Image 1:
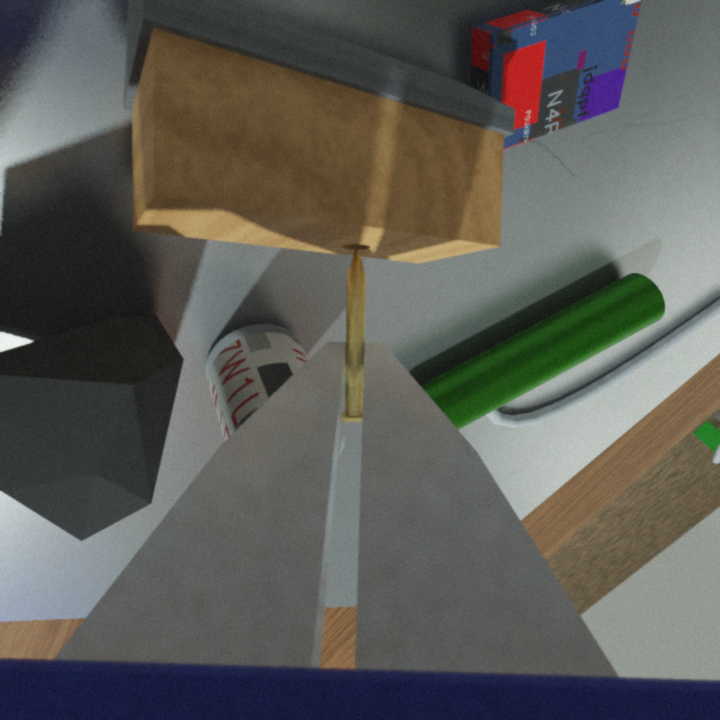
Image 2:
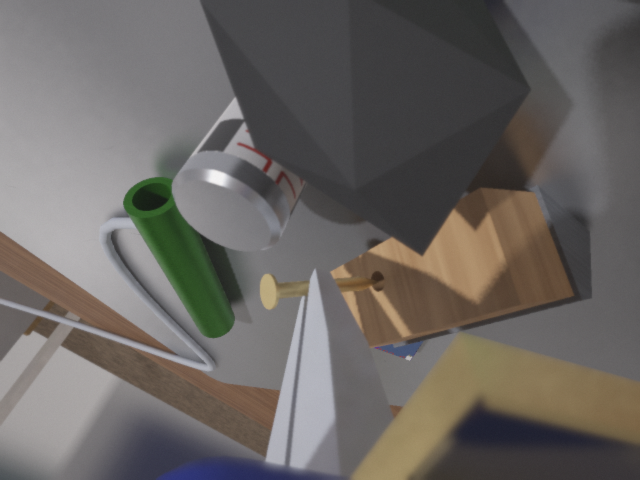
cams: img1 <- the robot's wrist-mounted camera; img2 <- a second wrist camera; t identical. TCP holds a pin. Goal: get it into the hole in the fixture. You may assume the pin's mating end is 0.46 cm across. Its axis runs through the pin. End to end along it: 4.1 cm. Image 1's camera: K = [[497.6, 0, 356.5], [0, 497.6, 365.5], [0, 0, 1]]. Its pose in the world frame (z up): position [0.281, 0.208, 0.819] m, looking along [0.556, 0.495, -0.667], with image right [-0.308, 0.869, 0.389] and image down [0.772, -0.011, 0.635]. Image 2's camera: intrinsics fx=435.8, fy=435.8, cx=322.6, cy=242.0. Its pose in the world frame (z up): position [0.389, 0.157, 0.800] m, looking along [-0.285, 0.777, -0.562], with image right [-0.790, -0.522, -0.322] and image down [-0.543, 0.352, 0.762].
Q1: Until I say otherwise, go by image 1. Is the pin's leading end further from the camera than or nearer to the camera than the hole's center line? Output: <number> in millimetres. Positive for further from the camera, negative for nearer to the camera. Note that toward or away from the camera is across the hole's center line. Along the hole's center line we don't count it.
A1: -0.2
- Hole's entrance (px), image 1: [356, 246]
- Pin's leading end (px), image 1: [356, 247]
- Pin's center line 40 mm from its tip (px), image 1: [353, 412]
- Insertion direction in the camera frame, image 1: [0.02, -1.00, -0.05]
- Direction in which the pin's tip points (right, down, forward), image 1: [0.02, -1.00, -0.05]
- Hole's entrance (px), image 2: [377, 281]
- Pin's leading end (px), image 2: [377, 282]
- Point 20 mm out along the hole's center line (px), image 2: [329, 285]
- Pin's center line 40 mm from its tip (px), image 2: [272, 291]
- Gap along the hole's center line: 0.2 mm
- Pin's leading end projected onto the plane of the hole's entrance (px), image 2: [377, 282]
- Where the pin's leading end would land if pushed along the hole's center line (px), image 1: [356, 246]
